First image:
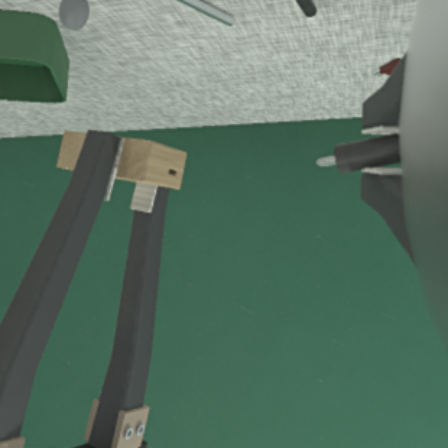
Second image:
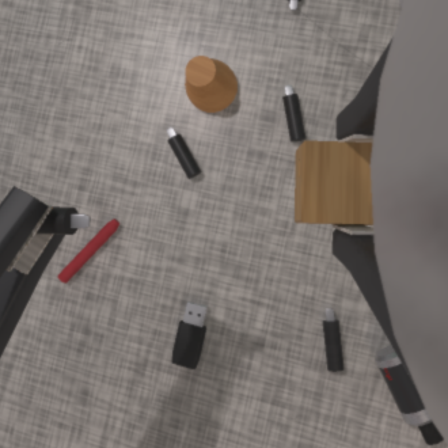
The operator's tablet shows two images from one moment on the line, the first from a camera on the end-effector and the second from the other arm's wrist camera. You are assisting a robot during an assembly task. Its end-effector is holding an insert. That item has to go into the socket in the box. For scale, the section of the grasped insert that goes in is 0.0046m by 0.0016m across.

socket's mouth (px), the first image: [172, 172]
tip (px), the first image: [318, 163]
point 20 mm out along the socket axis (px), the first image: [215, 178]
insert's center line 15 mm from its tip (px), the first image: [365, 154]
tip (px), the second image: [89, 221]
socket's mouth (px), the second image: [299, 168]
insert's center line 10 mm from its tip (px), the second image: [63, 220]
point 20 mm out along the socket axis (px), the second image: [235, 166]
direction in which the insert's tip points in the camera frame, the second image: [0.96, 0.00, -0.28]
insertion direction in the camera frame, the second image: [1.00, 0.03, 0.02]
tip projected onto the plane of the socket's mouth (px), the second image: [294, 227]
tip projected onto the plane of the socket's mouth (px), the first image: [148, 142]
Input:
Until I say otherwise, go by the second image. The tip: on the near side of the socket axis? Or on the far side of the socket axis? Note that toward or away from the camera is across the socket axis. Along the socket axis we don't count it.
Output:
far side
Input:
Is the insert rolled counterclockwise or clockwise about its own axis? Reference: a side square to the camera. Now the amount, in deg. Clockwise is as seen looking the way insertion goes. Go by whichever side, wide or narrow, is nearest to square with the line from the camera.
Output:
Can't tell exactly from this view: somewhere between 43° clockwise and 2° counterclockwise. I'd look again from closer, or from another side.
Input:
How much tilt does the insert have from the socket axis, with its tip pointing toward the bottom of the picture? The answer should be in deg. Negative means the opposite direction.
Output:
-1
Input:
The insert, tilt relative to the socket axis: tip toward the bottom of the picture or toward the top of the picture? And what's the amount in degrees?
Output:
1° up
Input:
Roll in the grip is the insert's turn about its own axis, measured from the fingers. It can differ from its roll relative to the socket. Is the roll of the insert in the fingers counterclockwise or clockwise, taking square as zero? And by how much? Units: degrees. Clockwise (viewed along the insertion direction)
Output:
Hard to tell from this view: somewhere between 21° clockwise and 9° counterclockwise. I'd look again from closer, or from another side.
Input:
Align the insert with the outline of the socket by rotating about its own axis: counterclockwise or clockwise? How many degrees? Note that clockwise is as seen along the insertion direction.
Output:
Can't tell exactly from this view: somewhere between 15° clockwise and 15° counterclockwise. A closer look or another angle would help.
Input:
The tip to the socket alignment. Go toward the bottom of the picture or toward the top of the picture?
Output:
up
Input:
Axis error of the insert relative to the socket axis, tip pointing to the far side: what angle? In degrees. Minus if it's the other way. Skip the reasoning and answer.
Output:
-17
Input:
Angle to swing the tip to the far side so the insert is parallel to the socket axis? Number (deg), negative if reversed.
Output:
17
